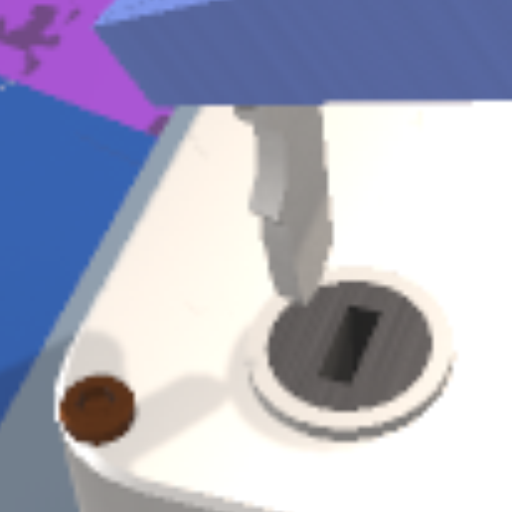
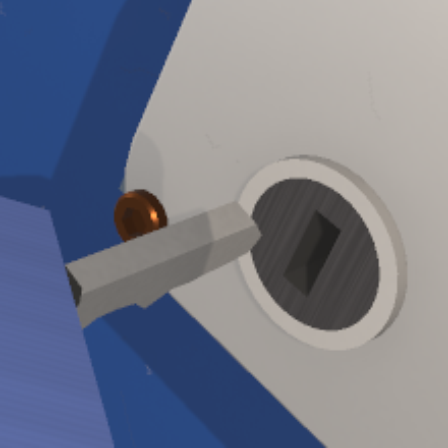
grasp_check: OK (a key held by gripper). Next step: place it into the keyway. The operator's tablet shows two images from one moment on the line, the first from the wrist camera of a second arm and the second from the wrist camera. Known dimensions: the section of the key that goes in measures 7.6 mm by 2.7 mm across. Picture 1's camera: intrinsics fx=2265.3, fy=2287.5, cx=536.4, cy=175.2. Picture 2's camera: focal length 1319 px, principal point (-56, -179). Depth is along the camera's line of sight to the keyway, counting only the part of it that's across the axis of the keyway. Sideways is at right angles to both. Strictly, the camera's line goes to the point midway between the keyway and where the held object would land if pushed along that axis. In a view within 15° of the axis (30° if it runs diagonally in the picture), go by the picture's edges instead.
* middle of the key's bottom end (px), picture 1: (298, 290)
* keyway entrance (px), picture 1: (349, 344)
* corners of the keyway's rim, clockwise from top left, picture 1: (348, 305), (382, 312), (350, 385), (316, 377)
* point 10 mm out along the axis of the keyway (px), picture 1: (343, 264)
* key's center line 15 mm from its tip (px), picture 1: (284, 162)
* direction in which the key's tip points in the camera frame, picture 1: [-0.01, 0.68, 0.73]
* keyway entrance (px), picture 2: (311, 253)
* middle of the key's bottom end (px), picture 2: (245, 231)
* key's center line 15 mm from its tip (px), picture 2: (137, 275)
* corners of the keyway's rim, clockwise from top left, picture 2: (315, 209), (341, 230), (307, 297), (282, 275)
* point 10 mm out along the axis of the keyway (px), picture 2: (246, 282)
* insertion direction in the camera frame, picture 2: [0.75, -0.03, 0.66]
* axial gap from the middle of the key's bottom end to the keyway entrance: 5.0 mm
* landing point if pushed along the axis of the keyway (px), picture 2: (277, 219)
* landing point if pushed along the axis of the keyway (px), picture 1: (302, 329)
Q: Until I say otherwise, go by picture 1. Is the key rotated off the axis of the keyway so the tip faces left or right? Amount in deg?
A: 0°
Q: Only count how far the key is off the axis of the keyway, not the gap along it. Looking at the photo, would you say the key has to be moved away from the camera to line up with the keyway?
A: No
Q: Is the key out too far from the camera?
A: Yes
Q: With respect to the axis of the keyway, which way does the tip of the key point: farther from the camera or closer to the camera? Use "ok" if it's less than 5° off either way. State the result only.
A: ok
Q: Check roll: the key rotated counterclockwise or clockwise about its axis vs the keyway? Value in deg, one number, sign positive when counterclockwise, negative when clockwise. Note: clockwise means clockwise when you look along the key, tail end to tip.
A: -10
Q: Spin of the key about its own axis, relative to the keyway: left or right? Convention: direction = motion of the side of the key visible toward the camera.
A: left
